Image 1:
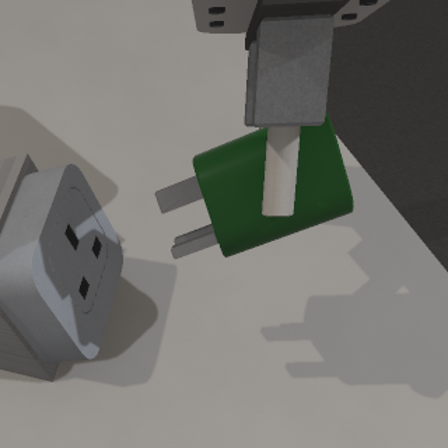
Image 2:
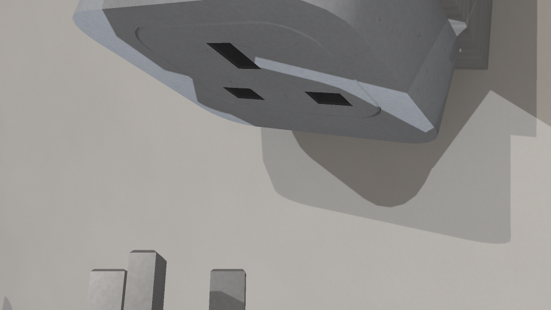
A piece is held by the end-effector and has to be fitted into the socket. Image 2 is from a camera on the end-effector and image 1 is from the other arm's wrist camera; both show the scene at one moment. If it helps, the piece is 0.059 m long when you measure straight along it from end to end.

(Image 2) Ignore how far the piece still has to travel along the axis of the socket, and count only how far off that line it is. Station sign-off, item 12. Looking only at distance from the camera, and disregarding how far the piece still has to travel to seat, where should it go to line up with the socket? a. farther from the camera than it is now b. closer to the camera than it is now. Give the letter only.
a
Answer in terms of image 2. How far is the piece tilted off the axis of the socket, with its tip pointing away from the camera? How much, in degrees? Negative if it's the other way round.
12
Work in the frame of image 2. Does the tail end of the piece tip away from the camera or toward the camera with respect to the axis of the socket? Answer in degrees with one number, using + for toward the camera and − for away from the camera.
12
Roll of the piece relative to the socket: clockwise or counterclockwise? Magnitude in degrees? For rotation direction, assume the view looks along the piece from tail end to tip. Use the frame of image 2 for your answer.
clockwise, 33°
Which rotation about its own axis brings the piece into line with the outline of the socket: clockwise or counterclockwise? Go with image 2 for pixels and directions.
counterclockwise
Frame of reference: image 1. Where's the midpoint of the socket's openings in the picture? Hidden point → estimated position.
[80, 250]
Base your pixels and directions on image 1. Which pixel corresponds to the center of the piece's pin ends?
[165, 223]
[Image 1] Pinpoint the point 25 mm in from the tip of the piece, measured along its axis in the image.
[233, 196]
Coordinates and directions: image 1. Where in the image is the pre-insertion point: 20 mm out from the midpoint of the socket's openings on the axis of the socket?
[126, 242]
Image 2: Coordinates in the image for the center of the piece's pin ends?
[159, 261]
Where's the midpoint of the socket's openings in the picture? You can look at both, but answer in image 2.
[257, 75]
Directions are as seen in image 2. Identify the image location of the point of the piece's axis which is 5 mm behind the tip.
[156, 292]
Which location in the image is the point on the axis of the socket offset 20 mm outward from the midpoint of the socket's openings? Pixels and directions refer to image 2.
[225, 172]
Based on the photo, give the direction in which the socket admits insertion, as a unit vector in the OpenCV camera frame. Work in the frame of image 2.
[0.30, -0.93, 0.20]
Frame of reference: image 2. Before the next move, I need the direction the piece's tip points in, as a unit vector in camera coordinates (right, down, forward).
[0.00, -0.93, 0.36]
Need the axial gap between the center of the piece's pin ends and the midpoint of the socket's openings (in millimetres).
38.7 mm
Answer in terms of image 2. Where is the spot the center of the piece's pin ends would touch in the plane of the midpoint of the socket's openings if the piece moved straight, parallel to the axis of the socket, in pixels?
[230, 57]
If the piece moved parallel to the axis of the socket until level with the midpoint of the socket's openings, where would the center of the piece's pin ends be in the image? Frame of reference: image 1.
[71, 240]
